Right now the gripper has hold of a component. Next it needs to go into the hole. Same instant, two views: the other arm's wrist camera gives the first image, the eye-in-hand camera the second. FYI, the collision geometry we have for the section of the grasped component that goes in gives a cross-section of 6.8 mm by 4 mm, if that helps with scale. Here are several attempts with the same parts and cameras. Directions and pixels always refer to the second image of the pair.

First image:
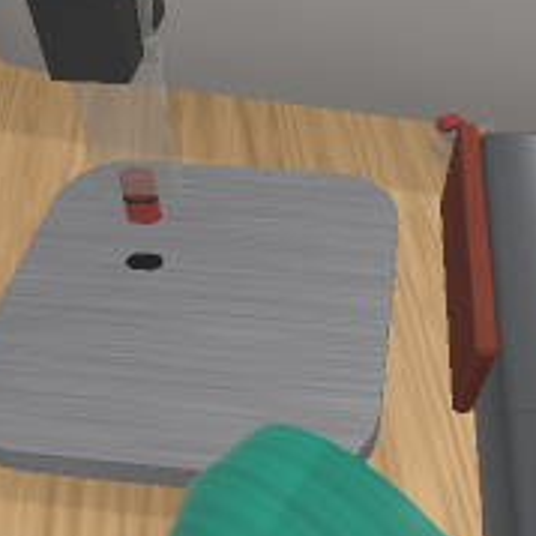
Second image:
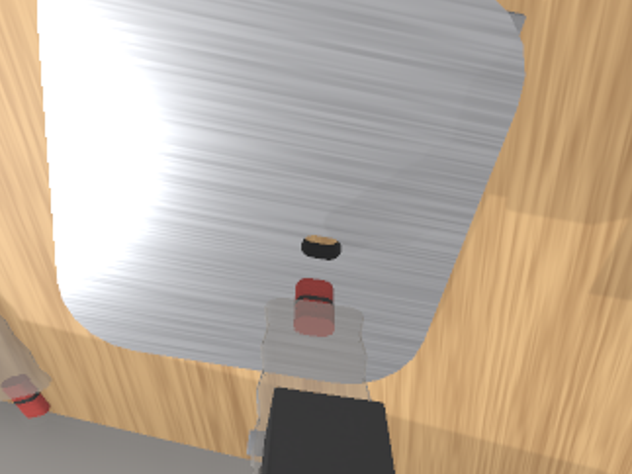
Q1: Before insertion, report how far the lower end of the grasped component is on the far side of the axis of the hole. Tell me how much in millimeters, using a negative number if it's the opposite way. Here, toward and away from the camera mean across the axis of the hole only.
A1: +3
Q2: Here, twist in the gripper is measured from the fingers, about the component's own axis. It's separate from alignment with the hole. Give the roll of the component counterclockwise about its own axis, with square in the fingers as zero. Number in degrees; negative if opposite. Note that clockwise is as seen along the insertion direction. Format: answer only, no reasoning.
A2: 0
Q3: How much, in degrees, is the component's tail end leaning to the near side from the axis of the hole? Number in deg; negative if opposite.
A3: -2
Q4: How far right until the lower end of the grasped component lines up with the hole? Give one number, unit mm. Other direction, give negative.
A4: +1
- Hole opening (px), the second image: [321, 247]
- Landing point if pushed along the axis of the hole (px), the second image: [315, 260]

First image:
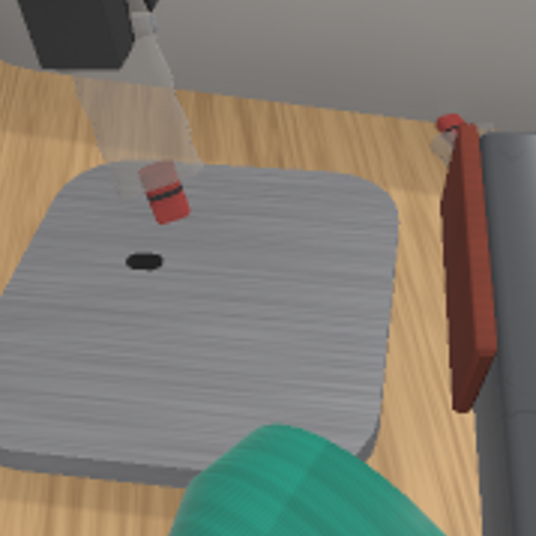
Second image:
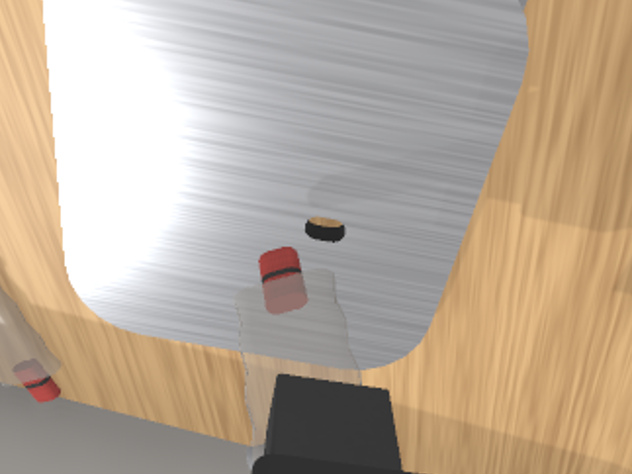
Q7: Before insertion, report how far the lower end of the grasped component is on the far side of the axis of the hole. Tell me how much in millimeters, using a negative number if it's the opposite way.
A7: 0
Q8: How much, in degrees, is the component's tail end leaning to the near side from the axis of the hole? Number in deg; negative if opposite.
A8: -11
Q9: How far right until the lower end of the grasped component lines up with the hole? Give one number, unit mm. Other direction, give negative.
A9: +8
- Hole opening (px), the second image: [325, 229]
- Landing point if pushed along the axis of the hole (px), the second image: [284, 222]

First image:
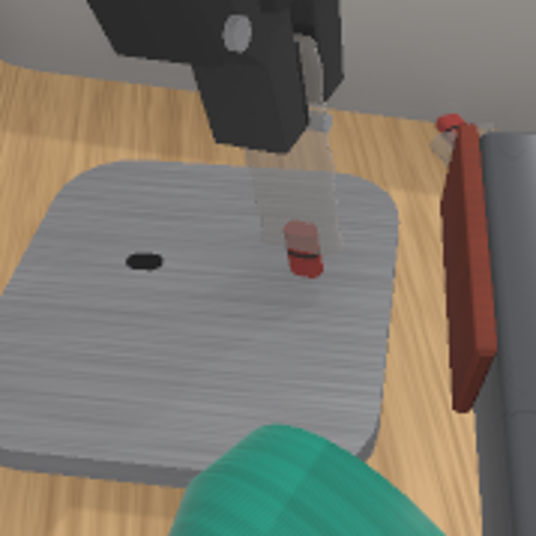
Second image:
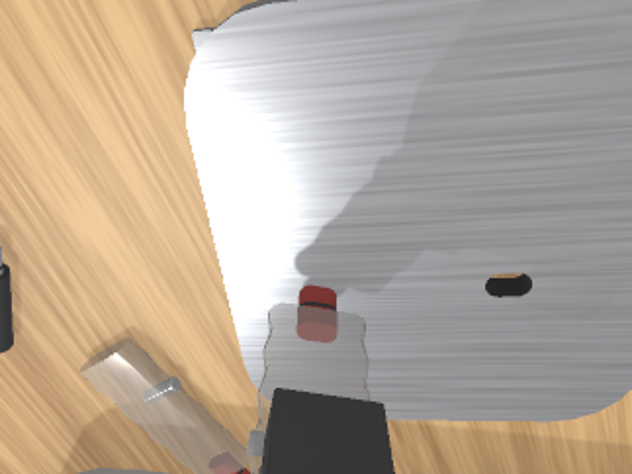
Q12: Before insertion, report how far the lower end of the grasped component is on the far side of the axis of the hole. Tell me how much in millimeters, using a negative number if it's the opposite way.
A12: +1
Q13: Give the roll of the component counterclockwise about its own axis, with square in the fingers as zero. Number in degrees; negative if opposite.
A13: 0
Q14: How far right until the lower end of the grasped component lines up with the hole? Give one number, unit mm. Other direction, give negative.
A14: +33
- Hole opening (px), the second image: [508, 285]
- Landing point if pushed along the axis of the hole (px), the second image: [318, 293]

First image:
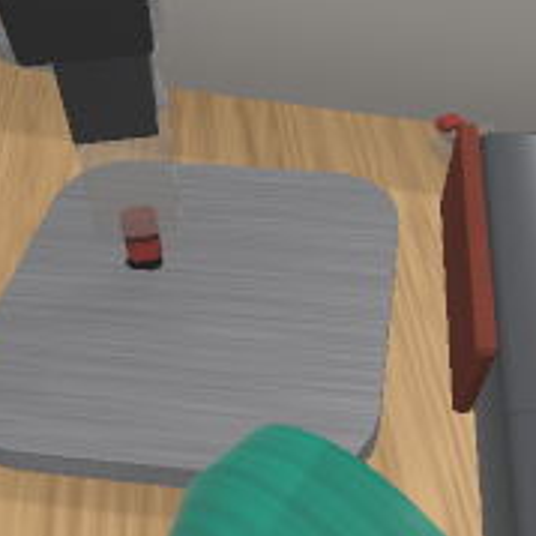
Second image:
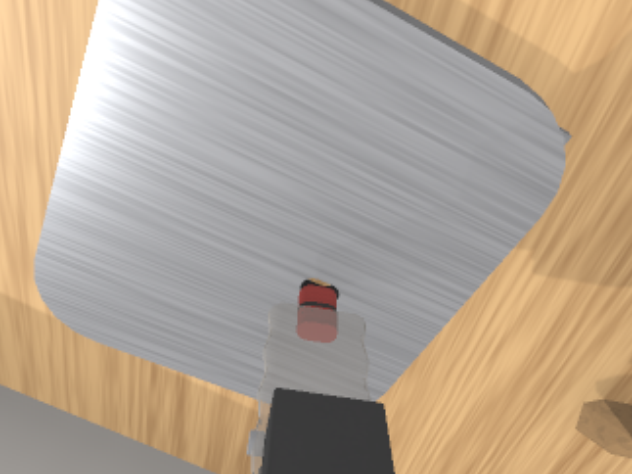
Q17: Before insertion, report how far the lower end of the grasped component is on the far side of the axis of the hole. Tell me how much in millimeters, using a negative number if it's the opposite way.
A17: -2
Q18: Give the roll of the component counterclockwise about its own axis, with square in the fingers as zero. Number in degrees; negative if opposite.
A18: 0
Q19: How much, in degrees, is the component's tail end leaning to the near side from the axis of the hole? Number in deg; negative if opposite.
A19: +3
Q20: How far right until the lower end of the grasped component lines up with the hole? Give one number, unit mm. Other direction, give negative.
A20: 0
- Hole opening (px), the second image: [319, 291]
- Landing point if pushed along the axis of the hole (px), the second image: [318, 281]
